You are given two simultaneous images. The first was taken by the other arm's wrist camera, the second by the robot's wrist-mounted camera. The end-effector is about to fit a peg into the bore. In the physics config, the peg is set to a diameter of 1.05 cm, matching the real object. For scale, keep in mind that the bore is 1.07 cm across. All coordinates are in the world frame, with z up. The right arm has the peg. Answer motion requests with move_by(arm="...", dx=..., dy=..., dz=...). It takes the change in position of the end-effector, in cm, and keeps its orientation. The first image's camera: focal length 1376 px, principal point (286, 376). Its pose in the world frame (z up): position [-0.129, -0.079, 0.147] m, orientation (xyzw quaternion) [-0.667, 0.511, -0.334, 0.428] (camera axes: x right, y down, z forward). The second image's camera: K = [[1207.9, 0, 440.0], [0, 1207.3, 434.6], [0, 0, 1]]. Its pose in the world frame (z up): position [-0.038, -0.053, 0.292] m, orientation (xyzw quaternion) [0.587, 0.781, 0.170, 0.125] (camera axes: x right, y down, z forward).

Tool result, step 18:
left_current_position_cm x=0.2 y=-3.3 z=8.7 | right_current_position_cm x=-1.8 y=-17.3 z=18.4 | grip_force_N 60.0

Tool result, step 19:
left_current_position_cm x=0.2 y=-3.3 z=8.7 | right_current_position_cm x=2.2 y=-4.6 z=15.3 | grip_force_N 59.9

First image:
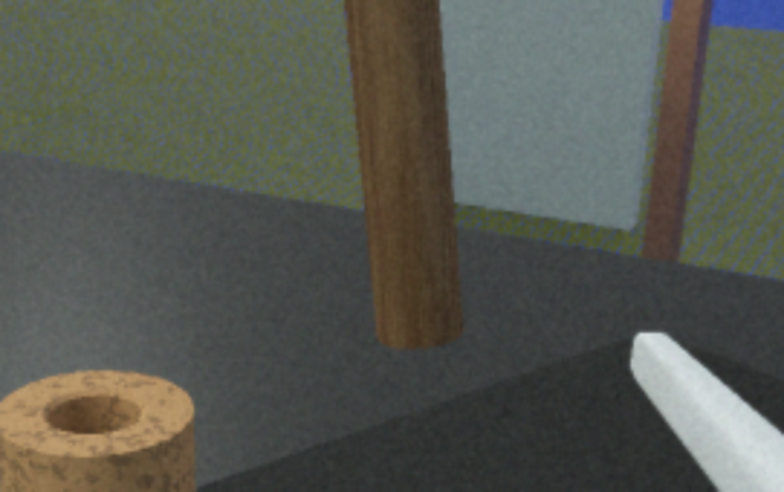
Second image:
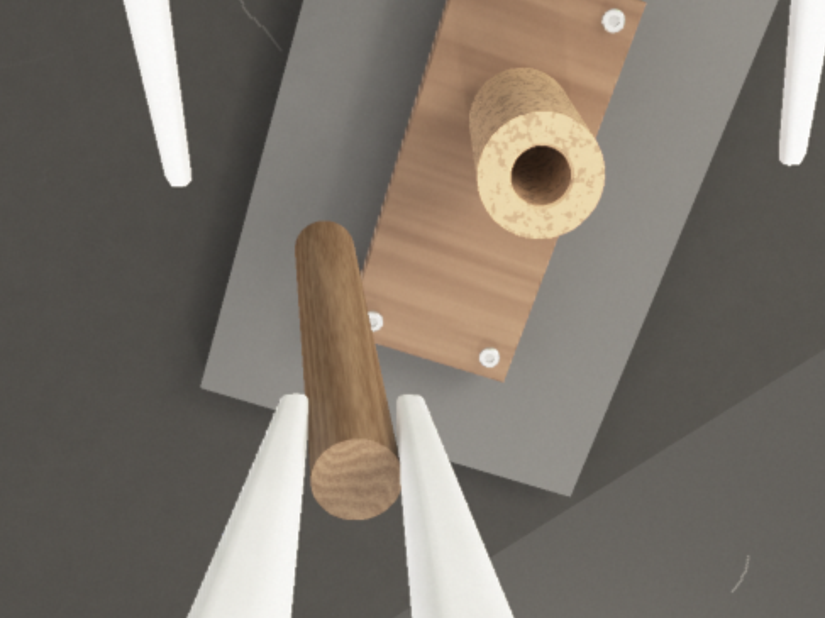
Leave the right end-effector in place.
move_by(arm="right", dx=0.0, dy=0.0, dz=0.0)

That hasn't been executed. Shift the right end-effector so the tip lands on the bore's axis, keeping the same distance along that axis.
move_by(arm="right", dx=-2.2, dy=3.3, dz=0.0)

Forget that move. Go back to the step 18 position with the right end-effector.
move_by(arm="right", dx=-4.0, dy=-12.7, dz=3.1)

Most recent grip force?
59.9 N
